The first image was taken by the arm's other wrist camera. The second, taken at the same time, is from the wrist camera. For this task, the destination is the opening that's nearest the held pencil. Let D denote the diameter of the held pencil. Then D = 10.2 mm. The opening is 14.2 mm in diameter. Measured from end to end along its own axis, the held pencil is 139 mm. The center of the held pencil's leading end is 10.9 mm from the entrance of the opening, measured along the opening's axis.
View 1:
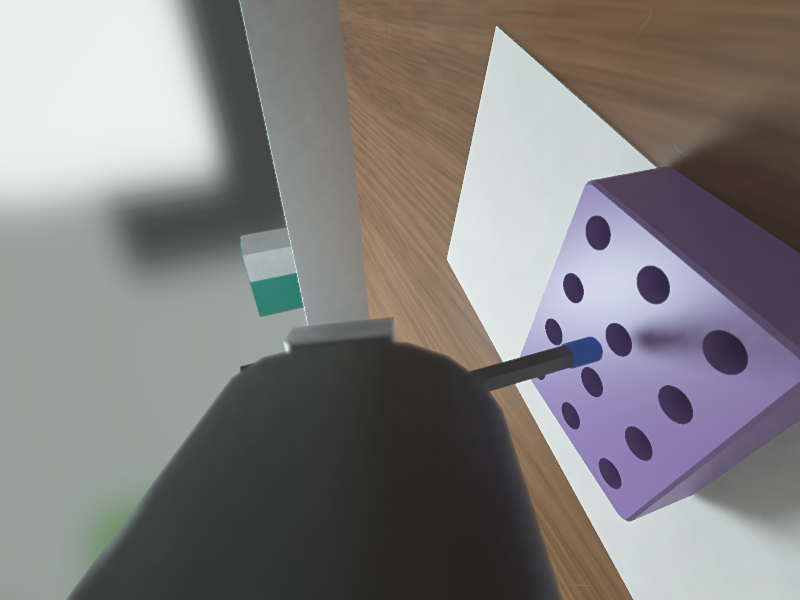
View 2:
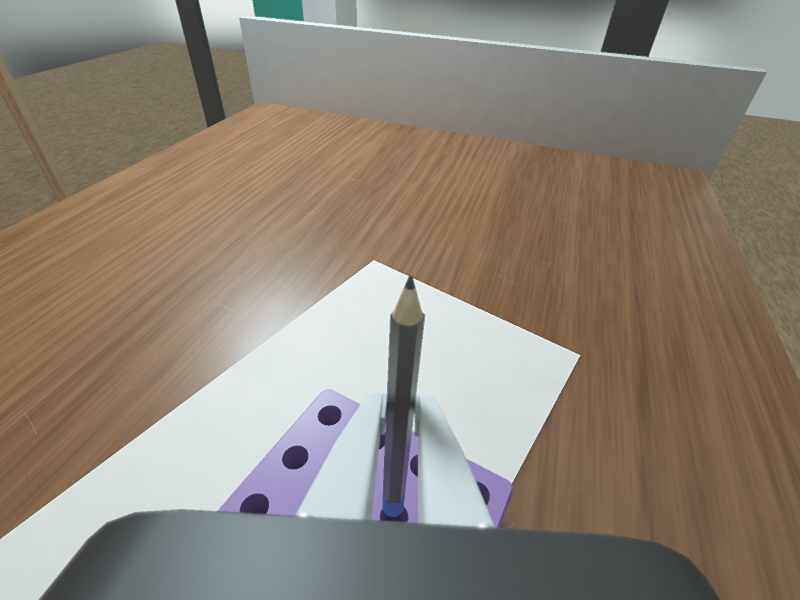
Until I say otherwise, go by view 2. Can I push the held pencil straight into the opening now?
Yes. It's lined up and straight, so guide it straight in.

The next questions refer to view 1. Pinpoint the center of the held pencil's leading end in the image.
(595, 348)

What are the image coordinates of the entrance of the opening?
(618, 339)

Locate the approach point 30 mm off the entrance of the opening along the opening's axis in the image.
(554, 358)

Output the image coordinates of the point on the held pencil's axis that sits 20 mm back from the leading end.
(552, 360)

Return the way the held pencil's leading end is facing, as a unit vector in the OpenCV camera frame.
[0.95, -0.21, 0.25]

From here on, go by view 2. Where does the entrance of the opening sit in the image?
(394, 516)

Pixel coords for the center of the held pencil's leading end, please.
(392, 506)

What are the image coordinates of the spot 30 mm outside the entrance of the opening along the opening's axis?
(395, 488)

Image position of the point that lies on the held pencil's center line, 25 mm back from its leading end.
(394, 481)

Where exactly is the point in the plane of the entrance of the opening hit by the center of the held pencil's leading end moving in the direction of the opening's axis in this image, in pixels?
(392, 516)

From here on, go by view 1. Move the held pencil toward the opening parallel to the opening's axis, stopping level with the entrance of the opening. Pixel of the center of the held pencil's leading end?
(617, 341)
